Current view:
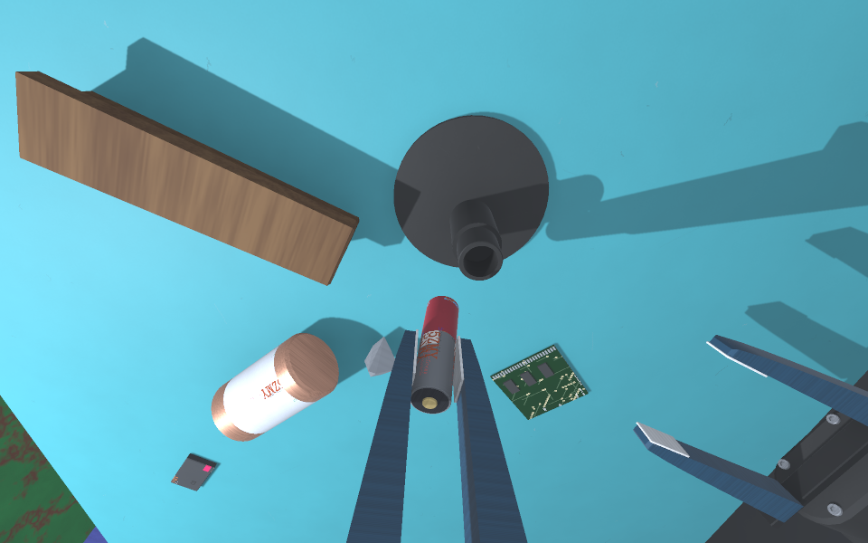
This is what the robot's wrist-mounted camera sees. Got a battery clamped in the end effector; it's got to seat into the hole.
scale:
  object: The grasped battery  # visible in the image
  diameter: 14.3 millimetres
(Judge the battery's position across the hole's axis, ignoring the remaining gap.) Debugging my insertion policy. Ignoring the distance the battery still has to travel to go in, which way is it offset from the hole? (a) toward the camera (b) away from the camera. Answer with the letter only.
b
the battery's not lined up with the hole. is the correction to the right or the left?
to the right
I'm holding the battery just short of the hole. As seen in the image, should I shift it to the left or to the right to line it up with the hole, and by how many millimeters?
To the right, 18.9 mm
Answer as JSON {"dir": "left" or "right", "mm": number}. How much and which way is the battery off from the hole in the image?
{"dir": "left", "mm": 18.9}
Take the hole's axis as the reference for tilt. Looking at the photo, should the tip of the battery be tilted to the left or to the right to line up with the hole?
To the left.
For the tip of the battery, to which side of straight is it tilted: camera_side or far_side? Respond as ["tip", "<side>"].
["tip", "camera_side"]
